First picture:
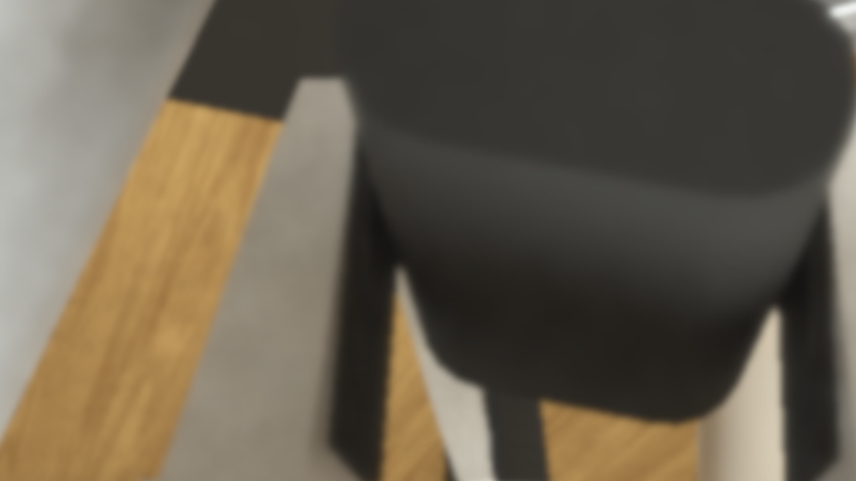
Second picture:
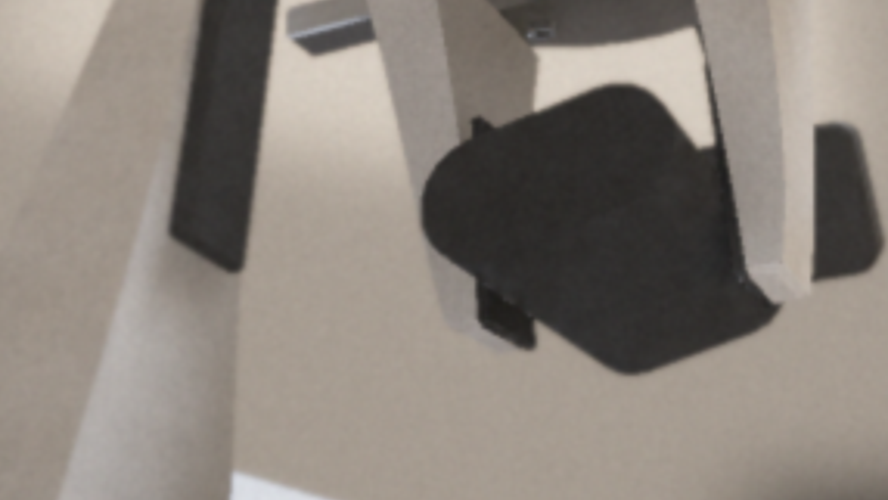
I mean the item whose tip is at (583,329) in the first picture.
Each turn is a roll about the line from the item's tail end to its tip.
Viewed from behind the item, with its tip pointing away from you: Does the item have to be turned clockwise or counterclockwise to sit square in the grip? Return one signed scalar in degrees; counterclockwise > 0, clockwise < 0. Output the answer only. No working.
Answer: 10
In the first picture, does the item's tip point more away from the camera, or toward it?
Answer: away
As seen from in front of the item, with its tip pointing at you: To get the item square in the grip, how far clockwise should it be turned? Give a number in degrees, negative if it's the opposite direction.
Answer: 10
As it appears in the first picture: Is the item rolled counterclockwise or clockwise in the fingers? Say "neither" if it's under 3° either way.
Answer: clockwise
